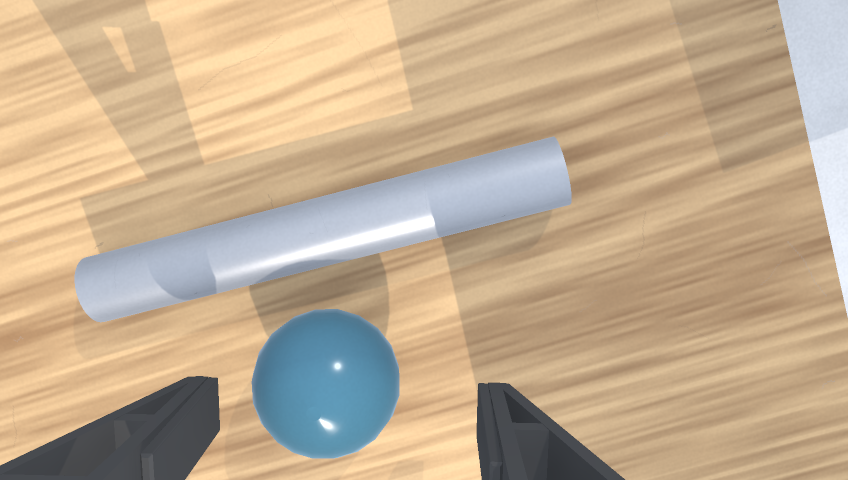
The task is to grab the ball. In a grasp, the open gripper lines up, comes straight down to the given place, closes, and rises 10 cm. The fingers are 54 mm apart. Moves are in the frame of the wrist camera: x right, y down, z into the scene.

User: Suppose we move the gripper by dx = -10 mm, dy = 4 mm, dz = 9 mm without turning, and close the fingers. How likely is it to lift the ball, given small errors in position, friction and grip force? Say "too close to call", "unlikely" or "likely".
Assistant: too close to call
